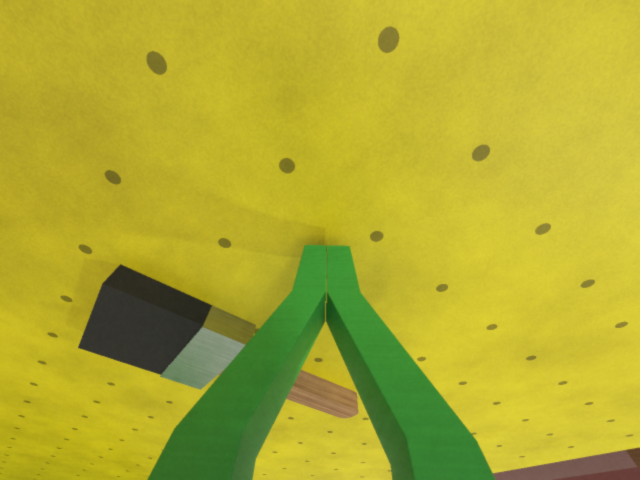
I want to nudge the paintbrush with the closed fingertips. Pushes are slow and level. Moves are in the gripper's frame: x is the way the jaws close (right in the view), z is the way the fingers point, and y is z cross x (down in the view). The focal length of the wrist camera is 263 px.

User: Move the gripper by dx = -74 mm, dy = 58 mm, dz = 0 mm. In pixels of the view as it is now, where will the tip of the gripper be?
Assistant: [186, 338]

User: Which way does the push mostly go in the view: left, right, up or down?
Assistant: left

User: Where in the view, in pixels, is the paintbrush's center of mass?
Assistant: [215, 355]

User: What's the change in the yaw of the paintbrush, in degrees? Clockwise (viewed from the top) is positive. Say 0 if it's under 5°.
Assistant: -19

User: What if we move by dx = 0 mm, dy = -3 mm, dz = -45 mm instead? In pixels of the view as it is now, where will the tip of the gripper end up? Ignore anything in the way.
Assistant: [324, 370]

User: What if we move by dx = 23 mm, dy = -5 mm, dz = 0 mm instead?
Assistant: [387, 251]

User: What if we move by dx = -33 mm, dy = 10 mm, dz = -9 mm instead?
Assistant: [242, 293]
